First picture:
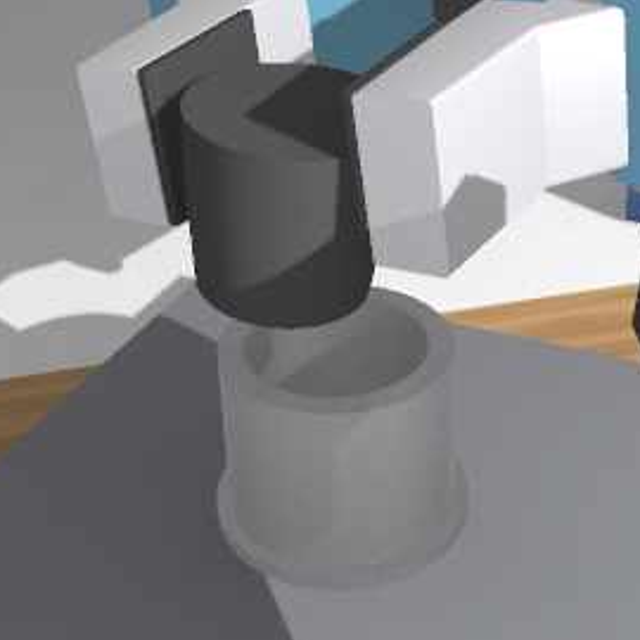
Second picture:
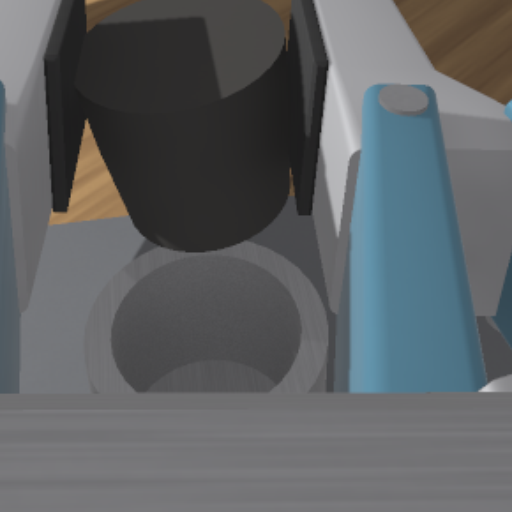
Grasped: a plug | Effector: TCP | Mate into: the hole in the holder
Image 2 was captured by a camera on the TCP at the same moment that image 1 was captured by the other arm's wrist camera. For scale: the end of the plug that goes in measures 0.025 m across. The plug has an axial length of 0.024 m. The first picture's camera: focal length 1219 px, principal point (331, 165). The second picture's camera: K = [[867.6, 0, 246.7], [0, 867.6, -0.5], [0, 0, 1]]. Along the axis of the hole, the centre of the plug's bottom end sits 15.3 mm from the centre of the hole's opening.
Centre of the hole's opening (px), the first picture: (335, 343)
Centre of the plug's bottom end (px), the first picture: (283, 277)
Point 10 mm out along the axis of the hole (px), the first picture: (333, 280)
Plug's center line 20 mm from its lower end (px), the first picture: (291, 136)
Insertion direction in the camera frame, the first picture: [0.04, 0.91, 0.41]
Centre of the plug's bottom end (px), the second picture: (209, 189)
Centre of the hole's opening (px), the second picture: (206, 327)
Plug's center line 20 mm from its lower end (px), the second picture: (182, 70)
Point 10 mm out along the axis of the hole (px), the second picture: (203, 275)
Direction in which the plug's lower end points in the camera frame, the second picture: [0.14, 0.85, 0.51]
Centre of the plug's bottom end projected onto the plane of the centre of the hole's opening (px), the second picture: (212, 268)
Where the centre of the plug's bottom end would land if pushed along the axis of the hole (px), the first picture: (289, 378)

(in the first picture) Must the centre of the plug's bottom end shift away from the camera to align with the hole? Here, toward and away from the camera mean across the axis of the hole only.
Yes

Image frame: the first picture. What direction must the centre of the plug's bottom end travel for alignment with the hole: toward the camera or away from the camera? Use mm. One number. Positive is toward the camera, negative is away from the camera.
-7.8

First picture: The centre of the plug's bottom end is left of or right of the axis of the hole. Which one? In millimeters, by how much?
Left, 6.4 mm

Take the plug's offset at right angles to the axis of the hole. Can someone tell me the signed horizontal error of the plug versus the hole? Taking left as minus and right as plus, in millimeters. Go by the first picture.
-6.4 mm

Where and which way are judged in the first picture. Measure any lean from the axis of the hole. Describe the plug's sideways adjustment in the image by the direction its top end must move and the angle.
Left, 6°

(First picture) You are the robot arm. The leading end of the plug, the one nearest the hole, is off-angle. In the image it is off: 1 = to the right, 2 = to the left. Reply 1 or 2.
2

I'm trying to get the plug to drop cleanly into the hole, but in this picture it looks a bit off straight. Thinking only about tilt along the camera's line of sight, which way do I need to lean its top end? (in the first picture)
Away from the camera

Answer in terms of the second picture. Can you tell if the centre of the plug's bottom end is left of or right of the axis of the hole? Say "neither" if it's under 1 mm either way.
Right
